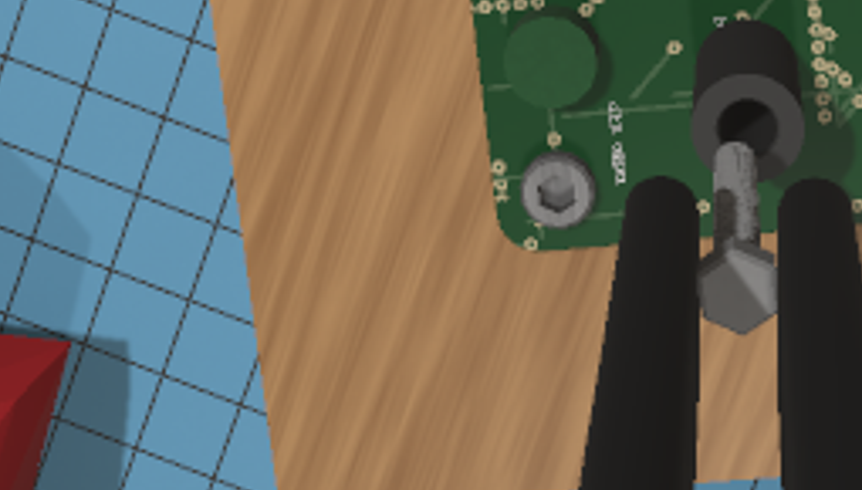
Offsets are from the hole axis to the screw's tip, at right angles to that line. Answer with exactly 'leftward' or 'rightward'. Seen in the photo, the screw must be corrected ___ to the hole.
rightward
